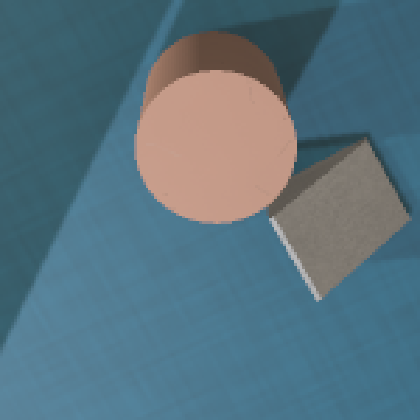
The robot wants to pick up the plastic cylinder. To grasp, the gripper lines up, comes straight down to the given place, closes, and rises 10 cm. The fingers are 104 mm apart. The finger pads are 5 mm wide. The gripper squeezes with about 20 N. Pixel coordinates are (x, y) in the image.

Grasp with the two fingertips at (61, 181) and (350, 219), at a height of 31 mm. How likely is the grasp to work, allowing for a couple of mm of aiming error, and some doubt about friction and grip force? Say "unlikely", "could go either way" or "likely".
unlikely
